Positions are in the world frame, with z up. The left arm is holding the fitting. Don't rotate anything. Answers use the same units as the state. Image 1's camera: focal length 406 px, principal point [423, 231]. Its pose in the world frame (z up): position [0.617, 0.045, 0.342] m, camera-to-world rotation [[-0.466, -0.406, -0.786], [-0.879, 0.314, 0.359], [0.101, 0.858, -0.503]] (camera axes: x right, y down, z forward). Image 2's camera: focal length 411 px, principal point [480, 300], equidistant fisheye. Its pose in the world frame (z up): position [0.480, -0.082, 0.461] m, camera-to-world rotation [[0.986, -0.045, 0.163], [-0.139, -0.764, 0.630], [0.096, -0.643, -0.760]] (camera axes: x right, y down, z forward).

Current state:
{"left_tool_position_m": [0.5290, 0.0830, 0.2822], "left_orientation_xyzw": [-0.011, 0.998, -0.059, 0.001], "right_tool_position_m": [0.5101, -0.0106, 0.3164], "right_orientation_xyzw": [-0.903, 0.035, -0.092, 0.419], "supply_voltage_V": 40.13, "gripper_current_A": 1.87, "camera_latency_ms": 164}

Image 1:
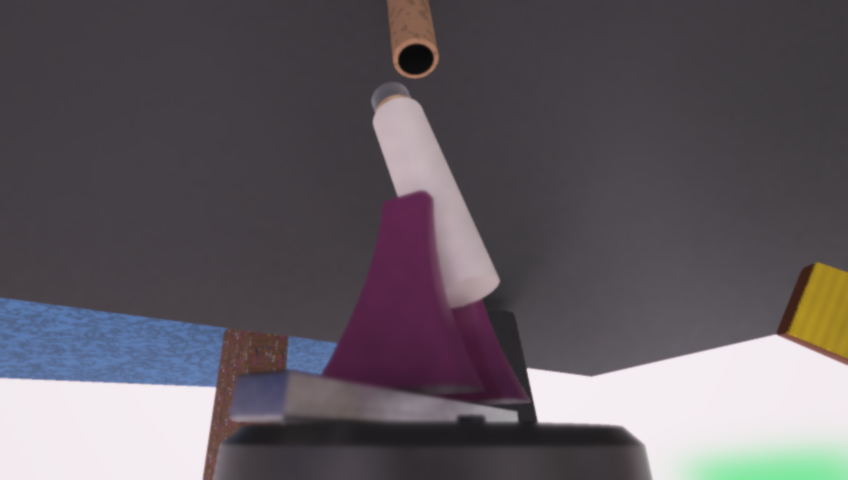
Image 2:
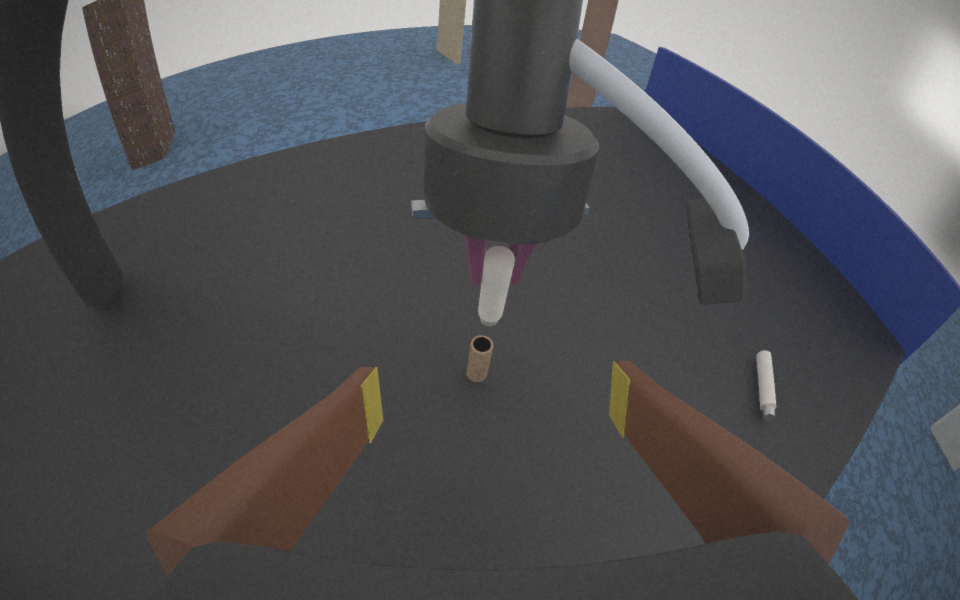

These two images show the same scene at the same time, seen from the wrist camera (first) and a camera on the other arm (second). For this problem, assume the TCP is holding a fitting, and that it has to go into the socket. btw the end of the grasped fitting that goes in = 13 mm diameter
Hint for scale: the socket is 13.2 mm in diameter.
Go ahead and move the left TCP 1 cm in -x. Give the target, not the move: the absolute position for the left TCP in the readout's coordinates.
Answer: [0.5190, 0.0830, 0.2822]
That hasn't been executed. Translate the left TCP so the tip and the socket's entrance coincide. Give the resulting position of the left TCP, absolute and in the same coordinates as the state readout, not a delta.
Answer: [0.5243, 0.0735, 0.2639]
